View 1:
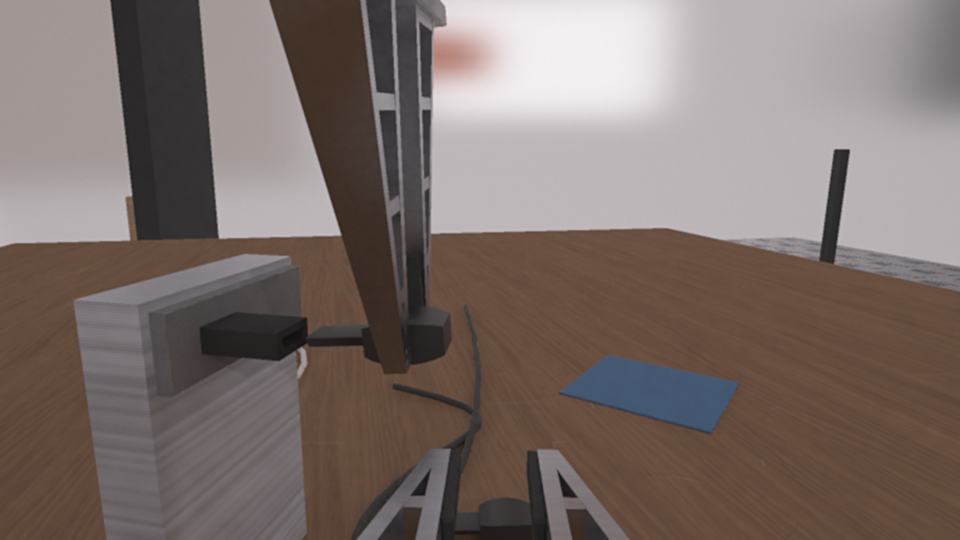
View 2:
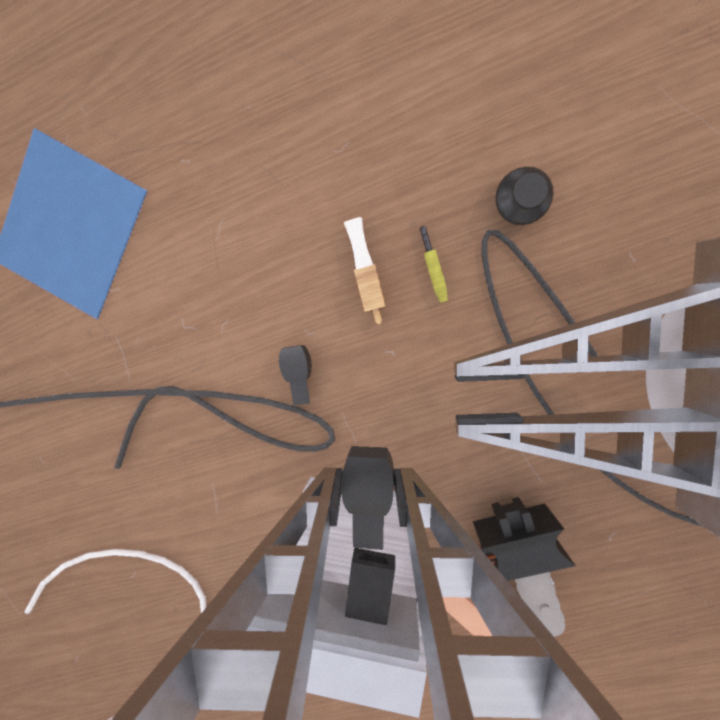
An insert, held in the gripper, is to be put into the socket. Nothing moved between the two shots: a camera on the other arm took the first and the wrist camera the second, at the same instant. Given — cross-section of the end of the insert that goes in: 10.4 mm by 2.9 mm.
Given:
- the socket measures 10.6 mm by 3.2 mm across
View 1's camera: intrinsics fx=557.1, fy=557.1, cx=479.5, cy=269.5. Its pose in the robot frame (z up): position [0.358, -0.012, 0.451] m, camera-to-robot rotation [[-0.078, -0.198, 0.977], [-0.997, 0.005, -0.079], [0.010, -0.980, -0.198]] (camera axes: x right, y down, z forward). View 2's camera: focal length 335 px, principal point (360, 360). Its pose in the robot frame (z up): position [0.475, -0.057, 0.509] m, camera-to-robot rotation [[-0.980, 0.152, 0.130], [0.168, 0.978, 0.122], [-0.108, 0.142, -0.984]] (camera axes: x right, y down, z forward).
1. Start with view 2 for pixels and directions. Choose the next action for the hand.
Tilt the insert's back end 6 deg right and 4 deg away from the camera, pivoting on its tip. Shift the insert 2.5 mm right. Then push it straight in.
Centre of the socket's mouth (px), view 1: (293, 338)
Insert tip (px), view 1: (313, 337)
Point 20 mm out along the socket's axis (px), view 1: (367, 344)
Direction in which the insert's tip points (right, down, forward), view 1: [-0.99, 0.04, 0.10]
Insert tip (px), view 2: (368, 545)
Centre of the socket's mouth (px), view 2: (373, 558)
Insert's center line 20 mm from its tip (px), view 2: (368, 493)
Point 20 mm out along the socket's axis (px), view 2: (381, 504)
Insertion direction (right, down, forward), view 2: [-0.12, 0.98, 0.15]
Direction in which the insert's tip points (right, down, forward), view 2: [0.00, 0.98, 0.21]
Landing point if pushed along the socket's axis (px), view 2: (366, 556)
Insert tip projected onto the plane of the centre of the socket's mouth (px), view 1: (298, 335)
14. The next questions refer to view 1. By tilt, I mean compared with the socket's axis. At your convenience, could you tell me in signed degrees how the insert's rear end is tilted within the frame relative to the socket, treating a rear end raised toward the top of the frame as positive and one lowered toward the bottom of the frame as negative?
+6°
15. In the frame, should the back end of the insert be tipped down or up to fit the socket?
down
